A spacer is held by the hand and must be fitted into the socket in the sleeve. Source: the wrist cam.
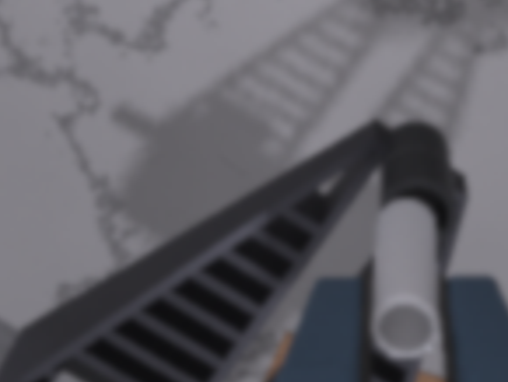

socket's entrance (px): (418, 215)
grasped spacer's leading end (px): (406, 225)
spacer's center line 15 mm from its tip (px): (405, 274)
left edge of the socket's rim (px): (388, 216)
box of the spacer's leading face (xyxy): [377, 199, 435, 252]
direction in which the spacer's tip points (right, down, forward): [0.08, -0.21, 0.97]
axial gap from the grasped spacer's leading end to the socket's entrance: 0.4 mm
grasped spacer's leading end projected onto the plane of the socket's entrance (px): (406, 224)
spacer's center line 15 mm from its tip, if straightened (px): (408, 278)

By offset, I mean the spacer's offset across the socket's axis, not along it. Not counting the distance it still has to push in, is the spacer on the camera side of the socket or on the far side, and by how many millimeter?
On the far side, 1.7 mm.

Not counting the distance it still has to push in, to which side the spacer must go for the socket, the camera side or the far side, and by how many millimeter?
To the camera side, 1.7 mm.

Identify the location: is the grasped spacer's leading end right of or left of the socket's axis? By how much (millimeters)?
2.1 mm left

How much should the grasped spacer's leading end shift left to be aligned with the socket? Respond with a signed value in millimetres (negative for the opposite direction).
-2.1
